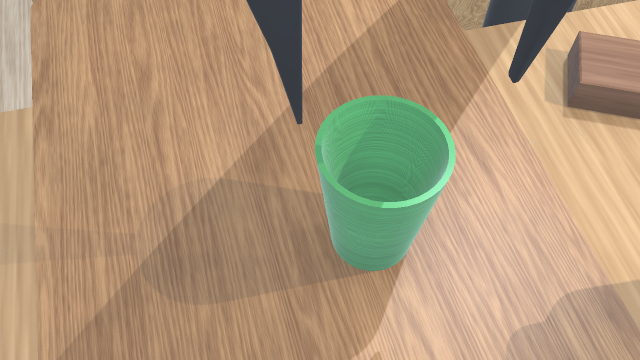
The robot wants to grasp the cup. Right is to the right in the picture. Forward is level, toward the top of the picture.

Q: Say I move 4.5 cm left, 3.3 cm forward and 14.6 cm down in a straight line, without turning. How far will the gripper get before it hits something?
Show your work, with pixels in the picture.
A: Path of the gripper's tip: [408, 98] to [309, 206]
Height above the table: 15.3 cm to 0.7 cm
After 6.1 cm, a finger hits the cup at [445, 129].
Answer: About 6.1 cm
